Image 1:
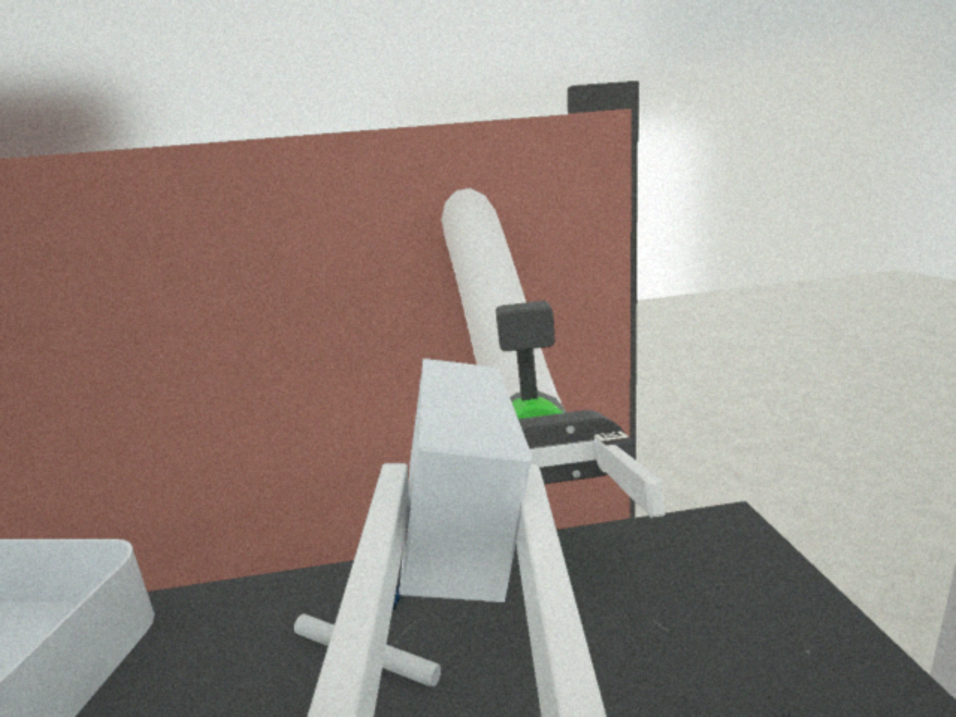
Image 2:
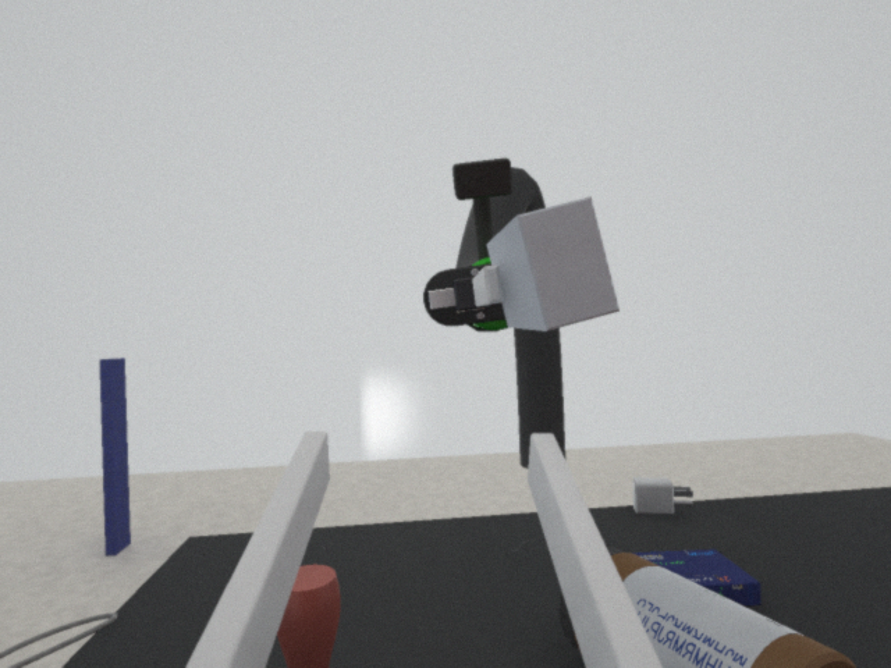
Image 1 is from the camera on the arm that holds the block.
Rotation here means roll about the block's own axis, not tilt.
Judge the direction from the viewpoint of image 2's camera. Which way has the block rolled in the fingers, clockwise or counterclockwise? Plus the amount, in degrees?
Counterclockwise, 7.3°

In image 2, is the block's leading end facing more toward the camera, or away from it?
Toward

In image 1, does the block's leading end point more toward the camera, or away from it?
Away
